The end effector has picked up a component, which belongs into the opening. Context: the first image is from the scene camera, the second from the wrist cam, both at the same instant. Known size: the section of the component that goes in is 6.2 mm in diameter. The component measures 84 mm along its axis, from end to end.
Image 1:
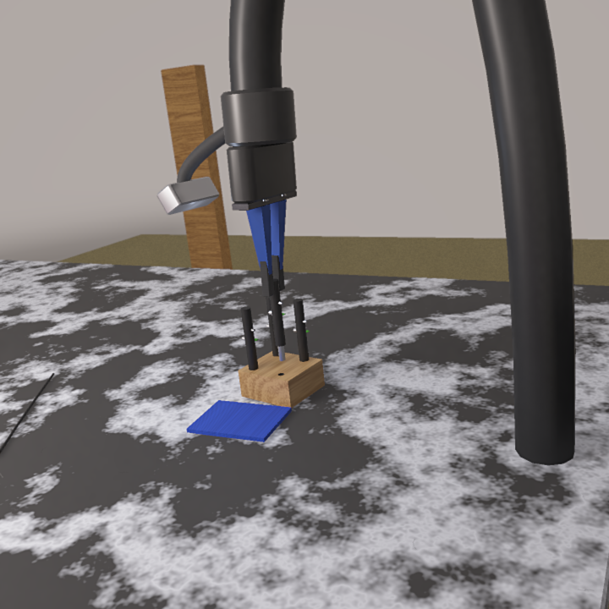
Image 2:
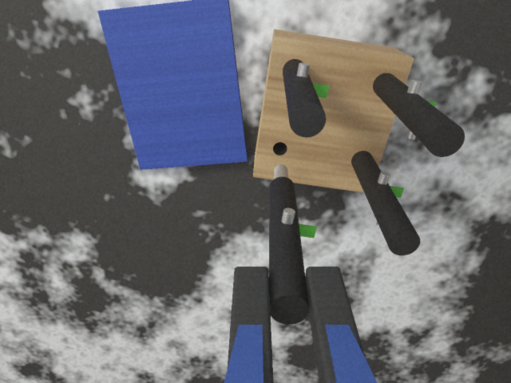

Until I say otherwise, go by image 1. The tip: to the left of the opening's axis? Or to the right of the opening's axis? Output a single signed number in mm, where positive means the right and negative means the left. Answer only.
3

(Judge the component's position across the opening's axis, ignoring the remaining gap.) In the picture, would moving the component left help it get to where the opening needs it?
Yes

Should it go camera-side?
No.

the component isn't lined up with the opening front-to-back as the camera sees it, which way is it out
forward, toward the camera

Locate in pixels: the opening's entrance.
(281, 374)

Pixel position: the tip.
(282, 359)

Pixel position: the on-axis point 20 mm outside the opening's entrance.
(278, 356)

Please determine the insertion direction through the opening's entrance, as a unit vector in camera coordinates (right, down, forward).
[0.10, 0.95, 0.30]

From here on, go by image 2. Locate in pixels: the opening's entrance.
(280, 148)

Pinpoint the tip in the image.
(280, 170)

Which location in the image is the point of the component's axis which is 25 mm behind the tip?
(282, 197)

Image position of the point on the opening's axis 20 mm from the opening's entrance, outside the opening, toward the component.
(281, 166)

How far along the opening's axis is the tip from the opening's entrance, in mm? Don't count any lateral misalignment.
16 mm

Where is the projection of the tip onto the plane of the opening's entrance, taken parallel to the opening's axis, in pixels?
(280, 156)

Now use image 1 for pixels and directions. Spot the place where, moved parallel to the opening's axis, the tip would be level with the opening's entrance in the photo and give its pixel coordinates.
(284, 374)

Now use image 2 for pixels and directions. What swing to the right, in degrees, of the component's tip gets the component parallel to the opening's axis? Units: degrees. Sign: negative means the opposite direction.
0
